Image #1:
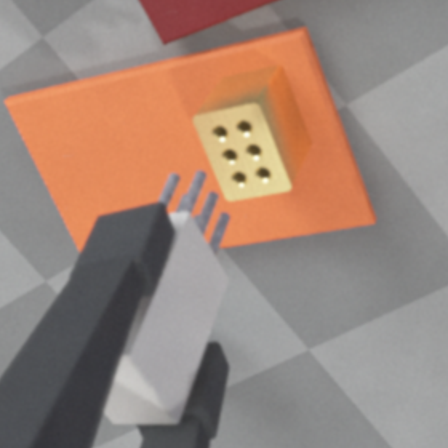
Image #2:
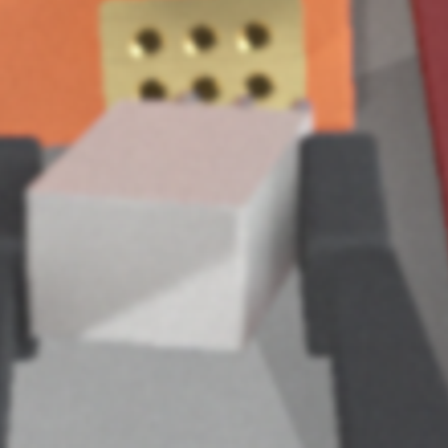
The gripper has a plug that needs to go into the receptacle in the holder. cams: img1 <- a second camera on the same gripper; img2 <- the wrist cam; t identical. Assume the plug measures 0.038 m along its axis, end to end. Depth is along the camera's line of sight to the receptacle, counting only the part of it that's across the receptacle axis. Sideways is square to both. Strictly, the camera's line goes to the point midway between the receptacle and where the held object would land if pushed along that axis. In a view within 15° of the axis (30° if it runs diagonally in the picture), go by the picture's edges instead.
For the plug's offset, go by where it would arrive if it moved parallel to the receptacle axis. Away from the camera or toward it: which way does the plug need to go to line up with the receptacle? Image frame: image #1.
away
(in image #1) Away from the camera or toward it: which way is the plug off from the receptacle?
toward
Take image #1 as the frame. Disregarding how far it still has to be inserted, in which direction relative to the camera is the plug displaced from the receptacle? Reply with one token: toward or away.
toward
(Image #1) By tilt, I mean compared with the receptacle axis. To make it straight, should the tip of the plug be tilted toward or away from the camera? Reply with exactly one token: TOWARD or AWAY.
AWAY
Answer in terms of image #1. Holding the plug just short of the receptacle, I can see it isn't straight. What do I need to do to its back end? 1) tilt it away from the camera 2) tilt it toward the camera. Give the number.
2
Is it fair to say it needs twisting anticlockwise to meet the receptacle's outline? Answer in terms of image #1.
Yes
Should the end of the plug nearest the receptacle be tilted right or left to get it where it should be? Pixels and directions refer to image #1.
right
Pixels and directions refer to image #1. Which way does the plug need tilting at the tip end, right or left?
Right
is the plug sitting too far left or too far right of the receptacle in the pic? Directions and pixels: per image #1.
too far left
